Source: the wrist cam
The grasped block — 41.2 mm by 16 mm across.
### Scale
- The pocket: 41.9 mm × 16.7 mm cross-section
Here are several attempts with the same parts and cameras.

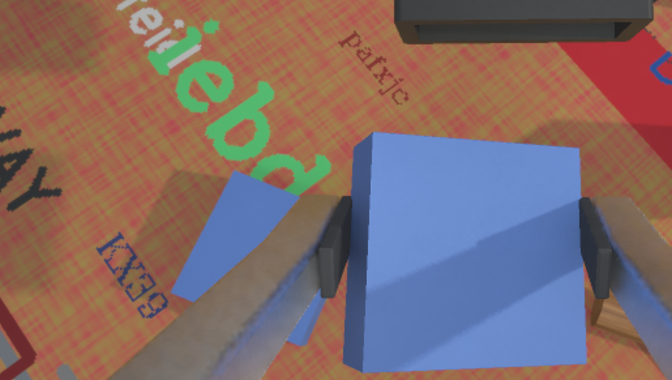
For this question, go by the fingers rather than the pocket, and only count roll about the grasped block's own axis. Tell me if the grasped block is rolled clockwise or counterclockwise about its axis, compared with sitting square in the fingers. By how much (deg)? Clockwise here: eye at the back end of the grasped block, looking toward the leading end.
21 deg clockwise
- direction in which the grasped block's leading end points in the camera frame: [0.00, -0.96, 0.27]

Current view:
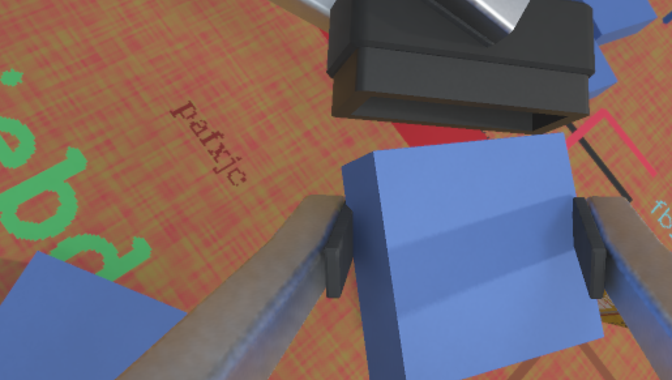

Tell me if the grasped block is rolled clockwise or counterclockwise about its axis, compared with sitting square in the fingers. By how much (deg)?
29 deg clockwise
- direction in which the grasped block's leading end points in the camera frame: [-0.17, -0.96, 0.20]

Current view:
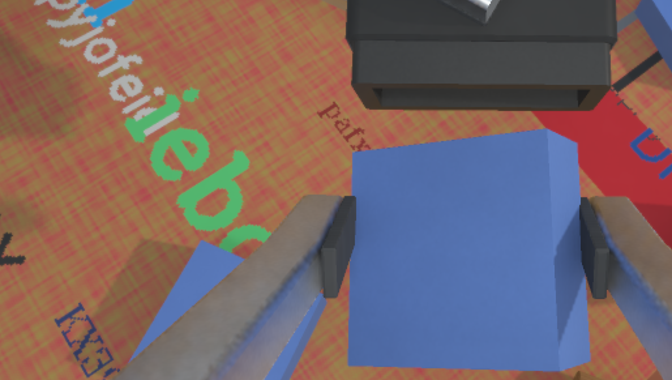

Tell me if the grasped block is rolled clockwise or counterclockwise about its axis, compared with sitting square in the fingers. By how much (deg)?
27 deg counterclockwise
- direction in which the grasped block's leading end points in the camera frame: [-0.03, -0.96, 0.27]

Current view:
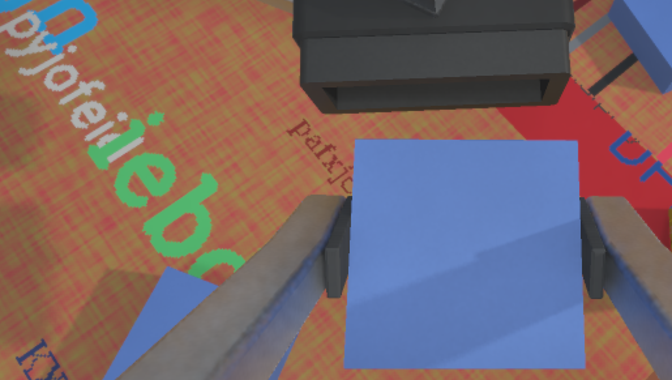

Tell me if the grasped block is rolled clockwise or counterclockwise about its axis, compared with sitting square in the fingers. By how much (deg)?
0 deg
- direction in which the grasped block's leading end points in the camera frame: [0.00, -0.96, 0.27]

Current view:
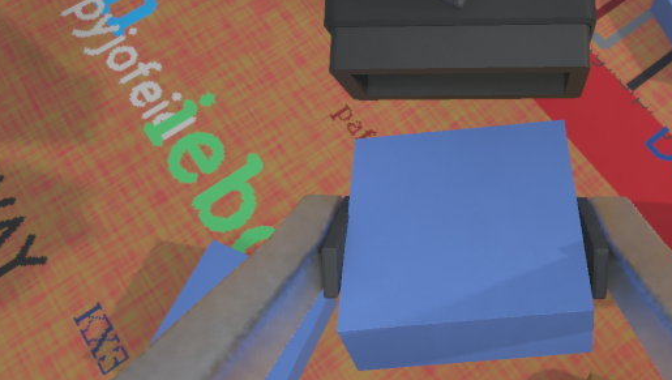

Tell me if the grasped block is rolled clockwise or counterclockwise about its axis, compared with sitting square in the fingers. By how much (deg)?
6 deg counterclockwise
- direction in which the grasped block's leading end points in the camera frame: [-0.04, -0.72, 0.69]

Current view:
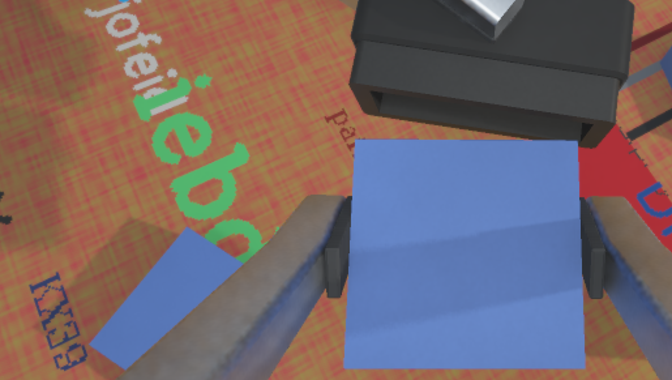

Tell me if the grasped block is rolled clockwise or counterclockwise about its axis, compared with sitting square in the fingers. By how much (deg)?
0 deg
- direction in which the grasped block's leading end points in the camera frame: [0.00, -0.96, 0.27]

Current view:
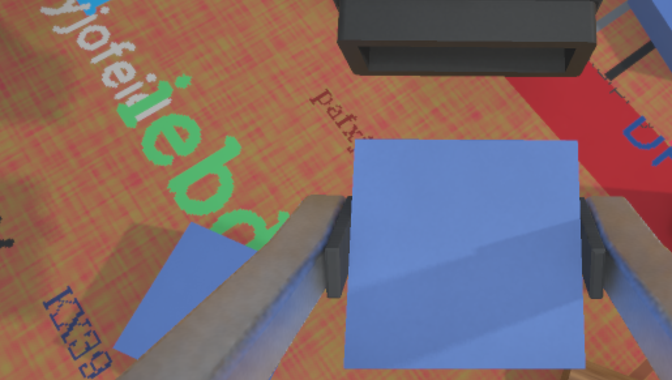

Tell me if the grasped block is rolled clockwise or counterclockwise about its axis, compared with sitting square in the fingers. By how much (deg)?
0 deg
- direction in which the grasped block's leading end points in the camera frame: [0.00, -0.96, 0.27]

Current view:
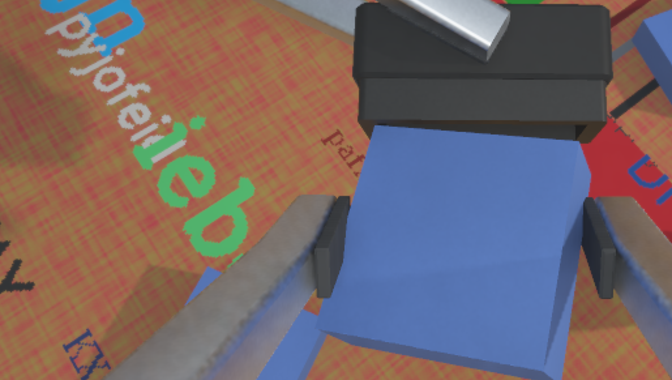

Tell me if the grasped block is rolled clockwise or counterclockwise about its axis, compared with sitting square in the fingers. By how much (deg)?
17 deg counterclockwise
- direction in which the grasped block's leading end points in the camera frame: [0.20, -0.87, 0.45]
